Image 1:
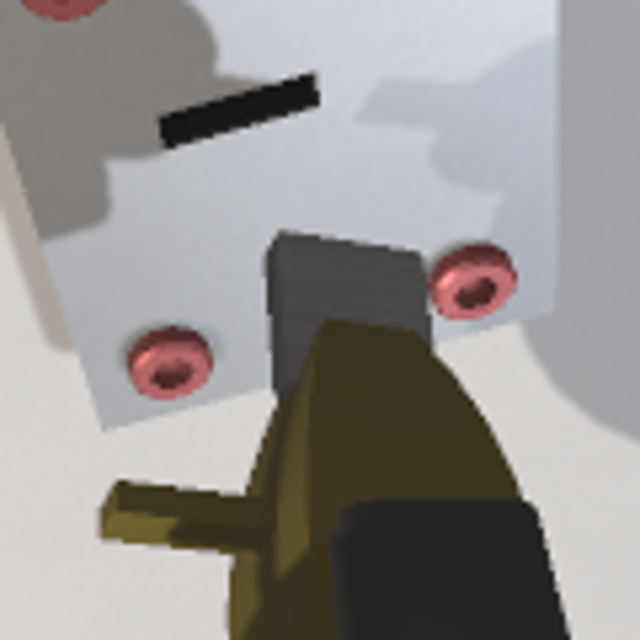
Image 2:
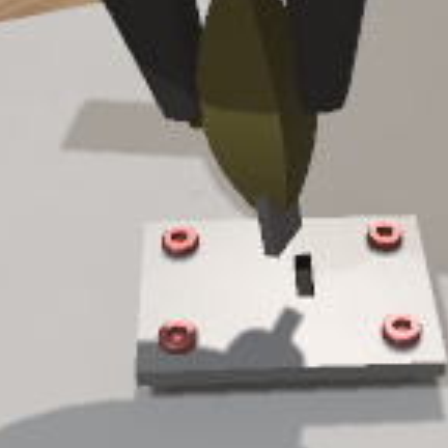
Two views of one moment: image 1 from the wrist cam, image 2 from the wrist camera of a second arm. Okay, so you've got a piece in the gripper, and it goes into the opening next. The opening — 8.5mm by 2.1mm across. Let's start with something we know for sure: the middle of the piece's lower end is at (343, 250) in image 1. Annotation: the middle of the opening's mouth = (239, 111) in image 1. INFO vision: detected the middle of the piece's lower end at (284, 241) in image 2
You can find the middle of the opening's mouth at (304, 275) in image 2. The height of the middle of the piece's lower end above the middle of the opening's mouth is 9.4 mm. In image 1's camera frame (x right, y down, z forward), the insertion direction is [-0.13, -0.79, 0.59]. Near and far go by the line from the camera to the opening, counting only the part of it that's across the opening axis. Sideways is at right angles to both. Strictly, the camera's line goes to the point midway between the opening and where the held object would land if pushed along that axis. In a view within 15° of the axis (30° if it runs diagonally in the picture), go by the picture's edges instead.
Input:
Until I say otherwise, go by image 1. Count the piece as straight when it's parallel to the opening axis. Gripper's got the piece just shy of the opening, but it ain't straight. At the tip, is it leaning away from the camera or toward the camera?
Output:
Toward
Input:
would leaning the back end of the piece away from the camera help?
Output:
no
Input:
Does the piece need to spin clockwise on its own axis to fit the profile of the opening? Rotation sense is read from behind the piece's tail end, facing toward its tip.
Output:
No
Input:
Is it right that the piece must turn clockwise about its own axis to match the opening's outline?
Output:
No
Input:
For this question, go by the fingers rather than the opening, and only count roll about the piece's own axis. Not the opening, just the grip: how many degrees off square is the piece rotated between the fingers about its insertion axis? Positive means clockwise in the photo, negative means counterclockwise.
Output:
13°
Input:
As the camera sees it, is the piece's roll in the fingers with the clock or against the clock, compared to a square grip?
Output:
with the clock
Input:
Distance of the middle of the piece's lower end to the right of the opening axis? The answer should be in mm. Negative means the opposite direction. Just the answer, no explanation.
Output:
2.9
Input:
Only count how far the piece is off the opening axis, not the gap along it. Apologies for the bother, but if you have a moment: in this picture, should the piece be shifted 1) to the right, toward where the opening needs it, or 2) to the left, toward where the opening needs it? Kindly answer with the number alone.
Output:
2
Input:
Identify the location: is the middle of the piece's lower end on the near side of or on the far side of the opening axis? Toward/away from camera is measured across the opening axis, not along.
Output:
Far side
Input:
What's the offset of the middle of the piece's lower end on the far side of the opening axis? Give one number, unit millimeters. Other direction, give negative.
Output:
3.5
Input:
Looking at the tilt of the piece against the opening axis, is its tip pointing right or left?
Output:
Right
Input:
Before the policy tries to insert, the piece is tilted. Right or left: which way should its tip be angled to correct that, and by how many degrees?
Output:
Left, 11 degrees
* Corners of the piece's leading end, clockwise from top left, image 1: (279, 229), (418, 251), (404, 270), (267, 250)
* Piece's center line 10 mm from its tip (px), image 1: (358, 411)
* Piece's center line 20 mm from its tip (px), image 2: (260, 107)
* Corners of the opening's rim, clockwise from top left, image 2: (294, 255), (309, 255), (313, 295), (298, 295)
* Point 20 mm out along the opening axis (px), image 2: (307, 163)
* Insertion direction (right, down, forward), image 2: [-0.02, 0.74, 0.67]
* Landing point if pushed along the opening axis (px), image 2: (283, 291)
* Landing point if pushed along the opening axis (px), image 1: (303, 137)
